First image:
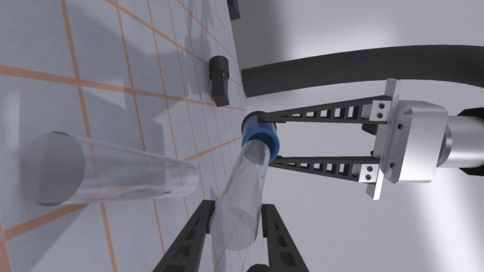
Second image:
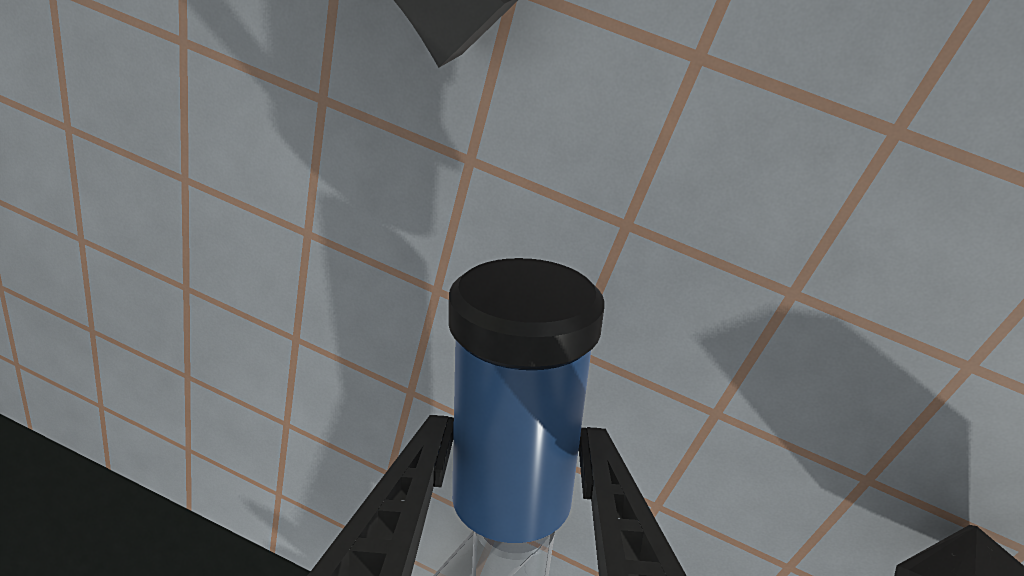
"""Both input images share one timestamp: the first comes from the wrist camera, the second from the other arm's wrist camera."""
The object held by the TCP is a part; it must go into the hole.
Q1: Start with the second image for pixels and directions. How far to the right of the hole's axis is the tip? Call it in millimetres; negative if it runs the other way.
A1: 1.2
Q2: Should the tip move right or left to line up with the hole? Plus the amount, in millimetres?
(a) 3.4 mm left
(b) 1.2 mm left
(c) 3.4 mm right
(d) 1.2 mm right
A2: b
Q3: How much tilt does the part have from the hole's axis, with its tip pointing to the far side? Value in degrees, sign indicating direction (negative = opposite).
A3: -6
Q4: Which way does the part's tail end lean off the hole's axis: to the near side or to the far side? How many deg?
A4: 6 deg to the far side
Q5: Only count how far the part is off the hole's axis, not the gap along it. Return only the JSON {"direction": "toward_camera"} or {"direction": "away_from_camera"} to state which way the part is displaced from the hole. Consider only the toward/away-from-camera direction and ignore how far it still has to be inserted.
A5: {"direction": "away_from_camera"}
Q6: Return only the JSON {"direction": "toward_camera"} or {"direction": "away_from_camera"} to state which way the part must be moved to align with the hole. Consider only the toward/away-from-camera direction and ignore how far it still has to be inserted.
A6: {"direction": "toward_camera"}
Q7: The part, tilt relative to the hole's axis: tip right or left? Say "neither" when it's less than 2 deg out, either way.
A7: neither
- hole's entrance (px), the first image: (260, 146)
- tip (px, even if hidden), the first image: (255, 153)
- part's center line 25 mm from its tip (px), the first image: (252, 165)
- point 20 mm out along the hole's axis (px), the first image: (261, 155)
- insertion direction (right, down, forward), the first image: [0.02, -0.28, 0.96]
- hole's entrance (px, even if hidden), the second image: (511, 497)
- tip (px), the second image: (515, 521)
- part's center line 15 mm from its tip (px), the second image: (511, 556)
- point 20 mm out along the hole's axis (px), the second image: (507, 555)
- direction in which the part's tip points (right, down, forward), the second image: [0.06, -0.83, -0.56]
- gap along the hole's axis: 12.1 mm
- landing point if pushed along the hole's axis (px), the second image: (517, 485)
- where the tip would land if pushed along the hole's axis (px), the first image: (255, 147)
